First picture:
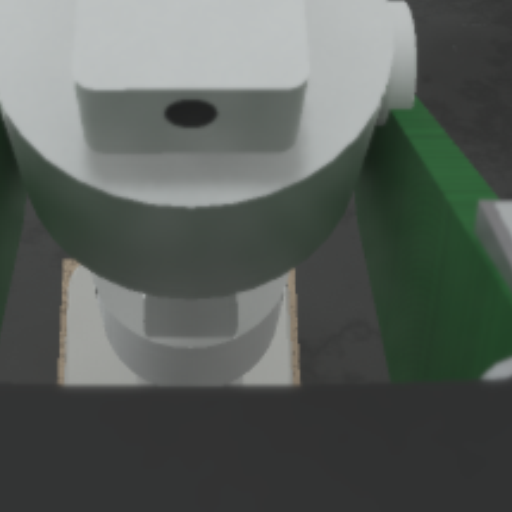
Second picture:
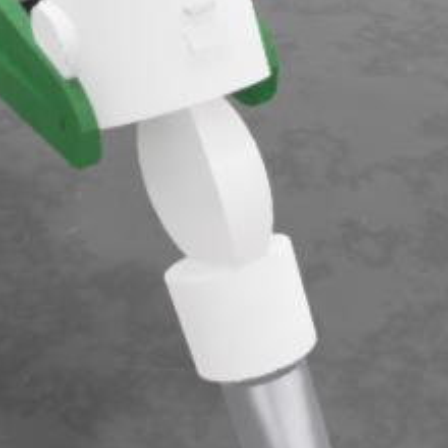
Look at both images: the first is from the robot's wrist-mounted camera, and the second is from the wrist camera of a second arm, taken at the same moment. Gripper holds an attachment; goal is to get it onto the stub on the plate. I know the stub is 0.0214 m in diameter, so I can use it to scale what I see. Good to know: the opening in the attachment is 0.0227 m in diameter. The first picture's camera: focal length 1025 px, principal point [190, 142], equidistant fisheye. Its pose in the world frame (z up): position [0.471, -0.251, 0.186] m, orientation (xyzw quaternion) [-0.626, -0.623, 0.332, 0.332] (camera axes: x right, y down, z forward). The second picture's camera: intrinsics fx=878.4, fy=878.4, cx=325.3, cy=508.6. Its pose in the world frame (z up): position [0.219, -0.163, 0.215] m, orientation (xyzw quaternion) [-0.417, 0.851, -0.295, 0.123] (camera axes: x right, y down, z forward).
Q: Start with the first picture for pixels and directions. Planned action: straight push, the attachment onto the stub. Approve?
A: Yes. It's lined up and straight, so slide it straight on.
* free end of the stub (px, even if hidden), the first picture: [190, 314]
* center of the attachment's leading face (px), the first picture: [190, 307]
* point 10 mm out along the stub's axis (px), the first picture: [190, 293]
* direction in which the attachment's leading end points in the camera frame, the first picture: [0.00, 0.49, 0.87]
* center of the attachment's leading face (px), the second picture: [257, 354]
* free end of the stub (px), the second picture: [261, 367]
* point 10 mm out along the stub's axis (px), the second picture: [249, 328]
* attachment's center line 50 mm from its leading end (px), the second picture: [188, 135]
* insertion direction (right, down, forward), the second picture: [0.25, 0.83, 0.50]
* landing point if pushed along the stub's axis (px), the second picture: [261, 367]
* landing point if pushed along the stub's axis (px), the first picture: [190, 314]
